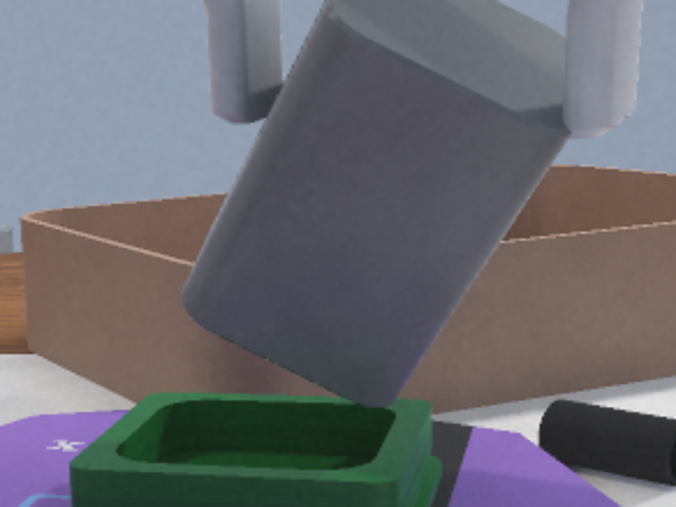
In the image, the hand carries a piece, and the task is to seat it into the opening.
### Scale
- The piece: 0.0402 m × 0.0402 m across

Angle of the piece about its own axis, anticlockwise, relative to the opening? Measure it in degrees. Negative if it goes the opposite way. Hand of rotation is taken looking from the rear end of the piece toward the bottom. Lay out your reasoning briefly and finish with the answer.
Across its bottom, its midline runs from (200, 259) to (399, 358)
Matched to the opening, that would run from (203, 255) to (397, 363)
So it's rolled about 6° anticlockwise
Answer: 6

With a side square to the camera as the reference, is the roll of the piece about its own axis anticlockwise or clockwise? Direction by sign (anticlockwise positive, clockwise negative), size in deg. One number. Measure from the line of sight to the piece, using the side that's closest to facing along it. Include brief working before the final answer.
Across its bottom, its midline runs from (200, 259) to (399, 358)
Square to the camera, that would run from (203, 254) to (397, 363)
So it's rolled about 6° anticlockwise
Answer: 6

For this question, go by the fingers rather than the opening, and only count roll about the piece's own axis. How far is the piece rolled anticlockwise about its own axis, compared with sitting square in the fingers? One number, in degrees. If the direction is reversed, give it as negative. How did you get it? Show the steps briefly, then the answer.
Across its bottom, its midline runs from (200, 259) to (399, 358)
Square in the fingers, that would run from (215, 244) to (388, 375)
So it's rolled about 21° anticlockwise
Answer: 21

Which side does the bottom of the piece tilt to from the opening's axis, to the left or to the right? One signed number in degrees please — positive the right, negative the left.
-26

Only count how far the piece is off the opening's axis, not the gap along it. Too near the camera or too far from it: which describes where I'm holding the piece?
Too far from it.

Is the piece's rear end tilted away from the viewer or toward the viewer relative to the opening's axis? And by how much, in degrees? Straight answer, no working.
24 deg toward

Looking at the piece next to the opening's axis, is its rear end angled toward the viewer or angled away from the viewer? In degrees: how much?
24 deg toward
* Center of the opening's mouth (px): (259, 431)
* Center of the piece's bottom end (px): (300, 309)
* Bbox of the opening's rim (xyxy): [102, 398, 402, 472]
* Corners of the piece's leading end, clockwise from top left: (223, 210), (411, 303), (386, 418), (176, 315)
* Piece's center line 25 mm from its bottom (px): (367, 192)
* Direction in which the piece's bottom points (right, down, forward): [-0.35, 0.67, 0.65]
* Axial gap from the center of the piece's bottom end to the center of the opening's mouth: 19.6 mm
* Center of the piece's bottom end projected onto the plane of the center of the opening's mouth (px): (300, 418)
